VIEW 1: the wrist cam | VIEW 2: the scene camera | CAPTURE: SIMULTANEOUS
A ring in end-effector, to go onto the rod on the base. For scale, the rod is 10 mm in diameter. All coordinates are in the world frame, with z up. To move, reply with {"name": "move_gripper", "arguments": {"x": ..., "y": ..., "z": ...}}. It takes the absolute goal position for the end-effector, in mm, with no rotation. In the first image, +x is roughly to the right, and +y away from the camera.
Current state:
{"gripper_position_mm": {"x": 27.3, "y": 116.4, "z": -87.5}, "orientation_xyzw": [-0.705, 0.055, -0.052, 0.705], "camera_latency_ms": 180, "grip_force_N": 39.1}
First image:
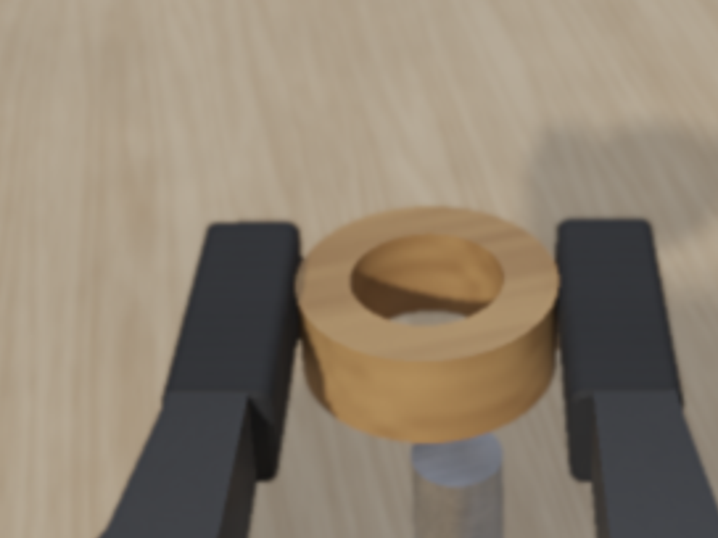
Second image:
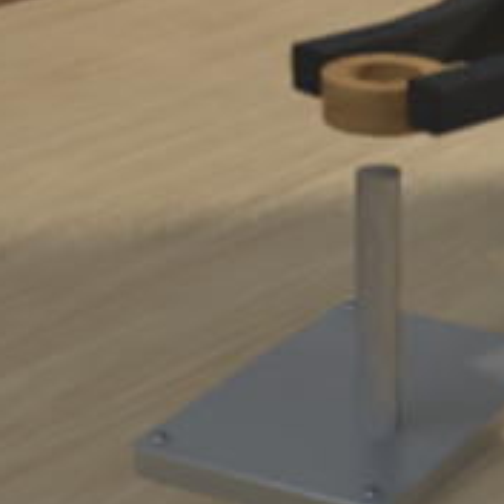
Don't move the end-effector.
{"name": "move_gripper", "arguments": {"x": 27.3, "y": 116.4, "z": -87.5}}
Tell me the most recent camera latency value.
180 ms
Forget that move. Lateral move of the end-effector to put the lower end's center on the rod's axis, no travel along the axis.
{"name": "move_gripper", "arguments": {"x": 29.7, "y": 115.6, "z": -87.5}}
